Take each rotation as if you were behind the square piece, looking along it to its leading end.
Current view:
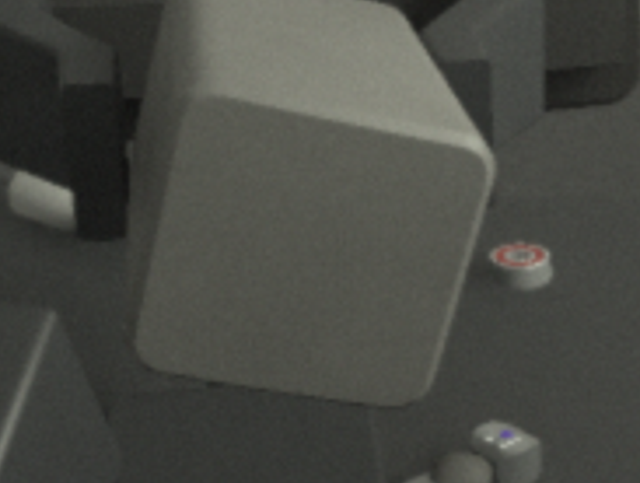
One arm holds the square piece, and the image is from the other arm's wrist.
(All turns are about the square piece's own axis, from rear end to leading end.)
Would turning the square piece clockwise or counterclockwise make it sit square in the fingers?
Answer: clockwise
